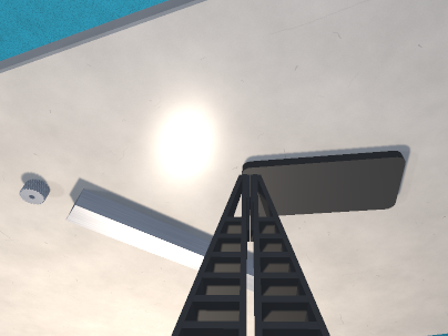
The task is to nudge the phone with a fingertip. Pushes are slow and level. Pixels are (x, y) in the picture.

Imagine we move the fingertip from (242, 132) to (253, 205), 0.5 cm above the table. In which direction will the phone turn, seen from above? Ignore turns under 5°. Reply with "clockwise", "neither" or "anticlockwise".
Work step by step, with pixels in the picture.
In the picture, it goes mostly down.
The center of mass is at (320, 186).
The push's line passes left of the center of mass.
Pushing down, left of the center of mass, turns it counterclockwise.
Answer: anticlockwise
